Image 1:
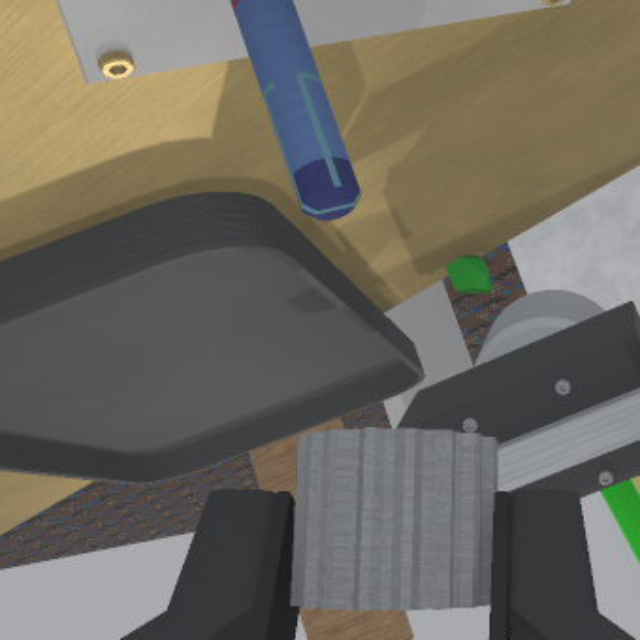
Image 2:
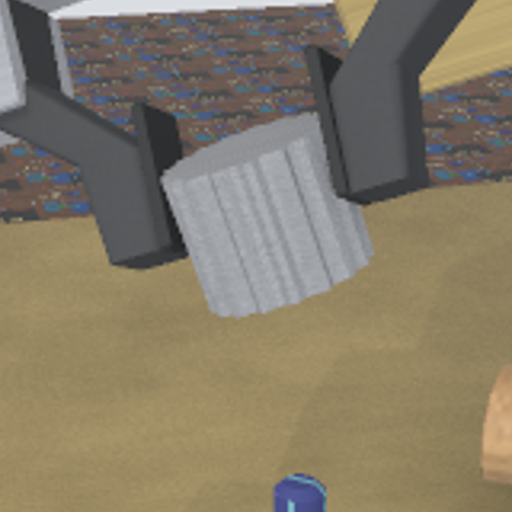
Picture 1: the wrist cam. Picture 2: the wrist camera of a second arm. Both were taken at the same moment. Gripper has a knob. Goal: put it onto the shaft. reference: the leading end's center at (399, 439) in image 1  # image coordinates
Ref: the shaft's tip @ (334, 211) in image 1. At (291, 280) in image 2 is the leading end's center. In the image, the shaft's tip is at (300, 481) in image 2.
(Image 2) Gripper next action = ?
Swing the knob's back end 20 degrees right and 4 degrees closer to the camera, pivoting on its leading end. Move the knob 1.8 mm right. Then push it straight on.
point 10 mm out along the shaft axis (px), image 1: (357, 275)
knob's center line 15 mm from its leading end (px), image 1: (396, 554)
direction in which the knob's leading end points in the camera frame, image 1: [0.00, -0.98, 0.18]
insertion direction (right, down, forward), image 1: [-0.35, -0.92, 0.18]
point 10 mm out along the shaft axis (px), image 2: (301, 425)
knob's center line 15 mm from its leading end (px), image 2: (258, 187)
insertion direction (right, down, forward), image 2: [0.00, 0.87, 0.49]
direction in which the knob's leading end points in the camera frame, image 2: [0.34, 0.85, 0.40]
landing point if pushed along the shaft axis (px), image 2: (288, 480)
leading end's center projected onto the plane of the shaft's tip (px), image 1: (322, 215)
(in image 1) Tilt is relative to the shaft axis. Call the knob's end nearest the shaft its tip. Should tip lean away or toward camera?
away
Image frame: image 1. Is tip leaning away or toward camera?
toward
